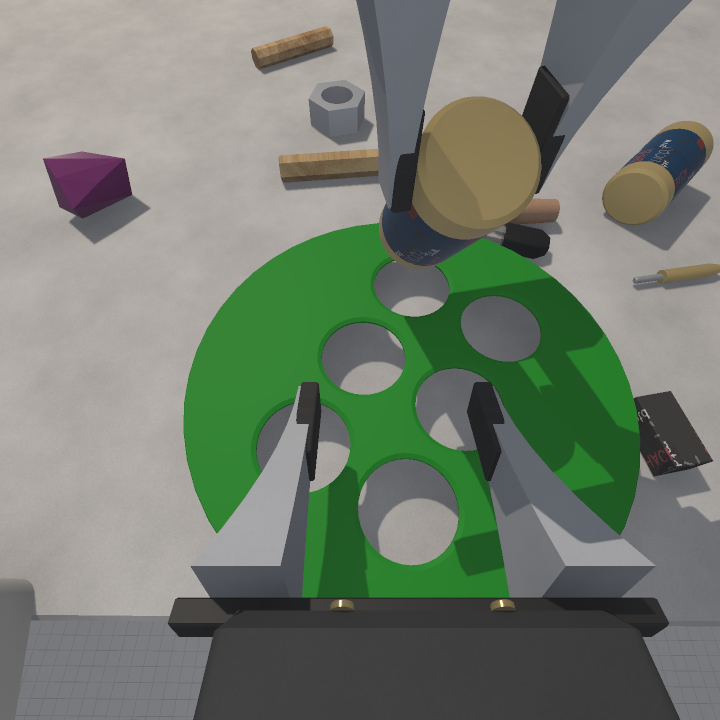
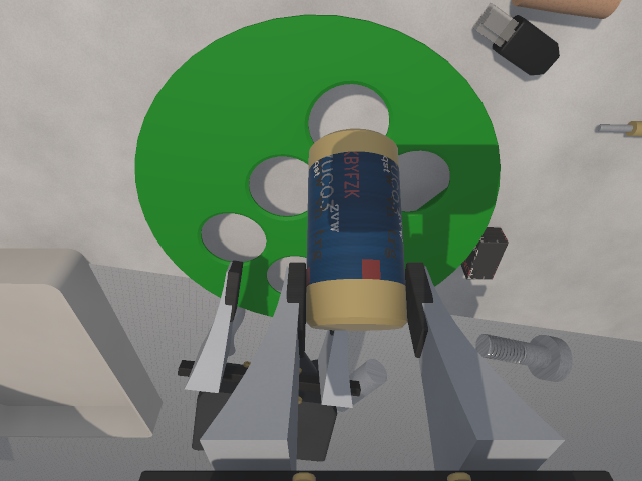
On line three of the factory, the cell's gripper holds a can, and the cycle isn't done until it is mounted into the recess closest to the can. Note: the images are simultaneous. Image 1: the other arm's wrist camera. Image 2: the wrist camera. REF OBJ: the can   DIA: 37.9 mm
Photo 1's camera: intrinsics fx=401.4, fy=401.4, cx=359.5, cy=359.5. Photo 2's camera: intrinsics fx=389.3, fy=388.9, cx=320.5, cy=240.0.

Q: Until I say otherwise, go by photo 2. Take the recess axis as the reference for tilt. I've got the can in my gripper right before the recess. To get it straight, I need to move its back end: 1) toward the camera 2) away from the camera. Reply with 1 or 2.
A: 1
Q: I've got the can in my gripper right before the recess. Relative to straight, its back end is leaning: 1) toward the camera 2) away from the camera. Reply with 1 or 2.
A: 2
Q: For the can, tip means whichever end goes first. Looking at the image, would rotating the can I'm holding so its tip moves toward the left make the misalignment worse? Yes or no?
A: No
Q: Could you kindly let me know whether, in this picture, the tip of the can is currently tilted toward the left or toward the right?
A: The tip is tilted toward the right.
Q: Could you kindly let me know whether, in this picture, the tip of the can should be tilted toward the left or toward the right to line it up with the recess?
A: The tip should be tilted toward the left.
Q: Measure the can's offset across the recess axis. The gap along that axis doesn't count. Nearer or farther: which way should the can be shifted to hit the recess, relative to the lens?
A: Farther
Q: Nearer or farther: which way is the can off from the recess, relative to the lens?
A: Nearer
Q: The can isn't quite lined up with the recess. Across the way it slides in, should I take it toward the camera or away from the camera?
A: away
